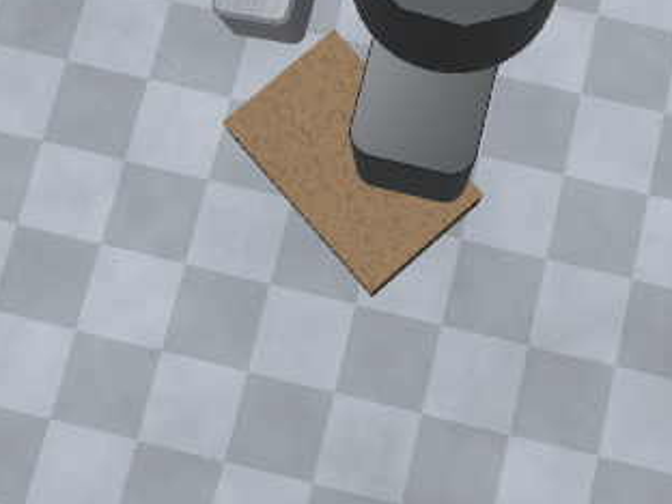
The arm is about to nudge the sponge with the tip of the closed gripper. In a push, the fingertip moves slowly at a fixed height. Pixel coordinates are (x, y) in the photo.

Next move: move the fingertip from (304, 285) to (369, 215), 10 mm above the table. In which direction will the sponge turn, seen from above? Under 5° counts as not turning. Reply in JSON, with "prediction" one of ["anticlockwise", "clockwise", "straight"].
{"prediction": "anticlockwise"}
